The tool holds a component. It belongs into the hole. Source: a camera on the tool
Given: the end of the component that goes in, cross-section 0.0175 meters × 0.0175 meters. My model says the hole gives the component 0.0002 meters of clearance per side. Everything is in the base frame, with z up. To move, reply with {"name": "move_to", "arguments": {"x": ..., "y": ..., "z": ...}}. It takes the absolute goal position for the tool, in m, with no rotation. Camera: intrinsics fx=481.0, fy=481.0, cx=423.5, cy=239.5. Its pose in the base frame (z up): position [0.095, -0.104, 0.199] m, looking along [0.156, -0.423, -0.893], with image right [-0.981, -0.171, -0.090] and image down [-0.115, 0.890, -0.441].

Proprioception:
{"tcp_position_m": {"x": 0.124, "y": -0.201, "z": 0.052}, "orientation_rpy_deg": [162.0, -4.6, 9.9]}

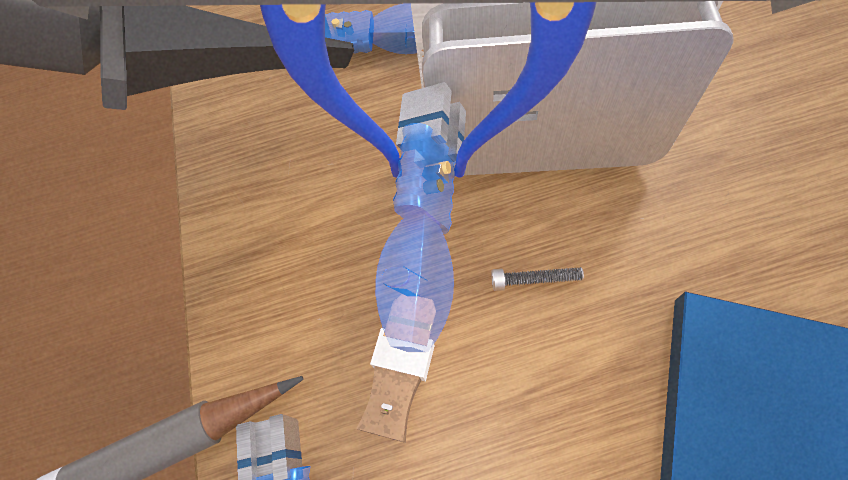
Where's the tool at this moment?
{"x": 0.124, "y": -0.201, "z": 0.052}
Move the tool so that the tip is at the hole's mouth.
{"name": "move_to", "arguments": {"x": 0.094, "y": -0.210, "z": 0.042}}
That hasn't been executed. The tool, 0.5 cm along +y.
{"name": "move_to", "arguments": {"x": 0.124, "y": -0.196, "z": 0.052}}
